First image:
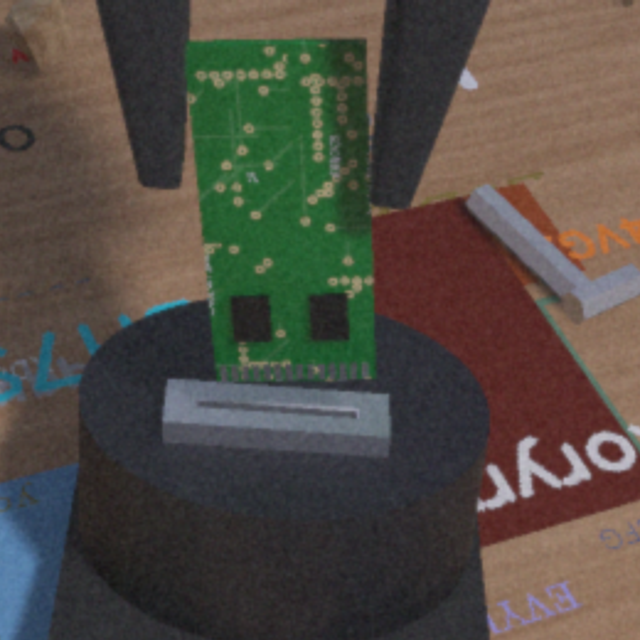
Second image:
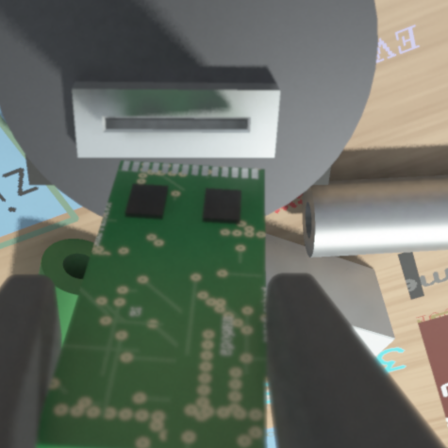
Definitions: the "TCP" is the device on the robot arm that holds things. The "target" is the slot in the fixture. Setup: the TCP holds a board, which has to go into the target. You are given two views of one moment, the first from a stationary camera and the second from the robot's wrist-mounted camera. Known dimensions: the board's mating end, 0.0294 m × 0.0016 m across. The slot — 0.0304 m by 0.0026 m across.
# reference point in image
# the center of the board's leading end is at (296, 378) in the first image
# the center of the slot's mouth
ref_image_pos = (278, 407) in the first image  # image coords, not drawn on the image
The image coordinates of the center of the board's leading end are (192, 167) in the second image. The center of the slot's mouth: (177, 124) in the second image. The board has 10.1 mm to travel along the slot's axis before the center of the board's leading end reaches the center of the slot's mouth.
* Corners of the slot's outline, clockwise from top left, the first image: (198, 398), (357, 409), (357, 416), (197, 405)
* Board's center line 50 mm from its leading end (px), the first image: (281, 144)
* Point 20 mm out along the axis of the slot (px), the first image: (284, 316)
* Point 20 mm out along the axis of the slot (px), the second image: (179, 164)
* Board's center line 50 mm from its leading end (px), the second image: (165, 345)
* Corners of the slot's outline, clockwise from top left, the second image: (104, 118), (248, 119), (247, 130), (105, 130)
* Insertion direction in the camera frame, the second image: [-0.06, -0.55, 0.83]
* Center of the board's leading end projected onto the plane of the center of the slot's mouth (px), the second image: (190, 147)
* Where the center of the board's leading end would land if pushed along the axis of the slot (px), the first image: (293, 423)
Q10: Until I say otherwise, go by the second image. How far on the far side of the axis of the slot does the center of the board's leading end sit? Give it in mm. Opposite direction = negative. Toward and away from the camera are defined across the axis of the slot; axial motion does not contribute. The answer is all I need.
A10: +5.5
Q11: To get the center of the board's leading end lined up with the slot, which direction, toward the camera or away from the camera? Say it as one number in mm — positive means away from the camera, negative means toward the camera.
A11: -5.5
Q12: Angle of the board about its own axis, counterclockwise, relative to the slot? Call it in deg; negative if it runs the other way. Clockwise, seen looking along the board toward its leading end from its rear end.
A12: 0
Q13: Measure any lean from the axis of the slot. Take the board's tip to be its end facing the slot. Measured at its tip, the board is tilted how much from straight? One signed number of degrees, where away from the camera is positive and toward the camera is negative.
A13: -6°
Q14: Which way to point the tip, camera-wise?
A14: Away from the camera.
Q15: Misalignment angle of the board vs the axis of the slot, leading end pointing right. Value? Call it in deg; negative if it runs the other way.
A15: +7
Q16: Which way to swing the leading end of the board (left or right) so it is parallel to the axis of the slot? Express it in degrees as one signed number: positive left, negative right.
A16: +7
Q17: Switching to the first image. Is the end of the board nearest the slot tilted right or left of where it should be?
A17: right
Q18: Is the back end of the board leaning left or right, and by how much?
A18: Left, 7°
